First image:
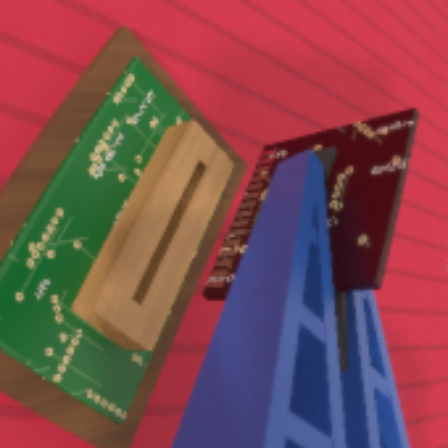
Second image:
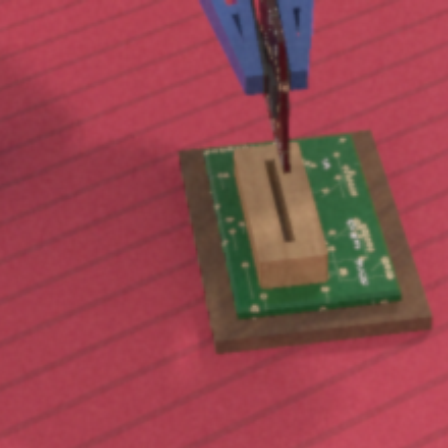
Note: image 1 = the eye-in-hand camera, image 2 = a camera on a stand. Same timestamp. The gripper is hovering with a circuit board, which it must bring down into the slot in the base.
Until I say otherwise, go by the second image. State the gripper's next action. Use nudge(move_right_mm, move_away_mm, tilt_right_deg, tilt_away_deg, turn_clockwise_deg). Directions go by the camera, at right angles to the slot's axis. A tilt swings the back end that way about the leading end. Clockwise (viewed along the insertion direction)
nudge(0.0, 0.0, 0, 0, 0)

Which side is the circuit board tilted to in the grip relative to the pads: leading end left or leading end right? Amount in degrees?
0 degrees
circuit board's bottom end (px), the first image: (237, 217)
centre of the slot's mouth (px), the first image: (171, 228)
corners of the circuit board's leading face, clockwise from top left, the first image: (263, 145), (268, 151), (207, 300), (200, 295)
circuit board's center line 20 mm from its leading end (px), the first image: (334, 200)
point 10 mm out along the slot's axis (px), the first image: (208, 222)
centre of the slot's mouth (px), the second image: (279, 199)
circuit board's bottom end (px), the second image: (276, 133)
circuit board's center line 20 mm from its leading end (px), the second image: (273, 51)
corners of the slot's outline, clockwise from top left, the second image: (263, 160), (274, 159), (295, 241), (284, 242)
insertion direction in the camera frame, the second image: [0.05, 0.75, 0.66]
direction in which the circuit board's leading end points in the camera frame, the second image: [0.05, 0.75, 0.66]
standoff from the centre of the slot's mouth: 17.0 mm
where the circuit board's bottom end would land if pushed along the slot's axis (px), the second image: (279, 199)
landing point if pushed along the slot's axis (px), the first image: (171, 228)

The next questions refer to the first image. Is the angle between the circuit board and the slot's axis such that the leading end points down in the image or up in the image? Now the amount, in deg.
0 degrees
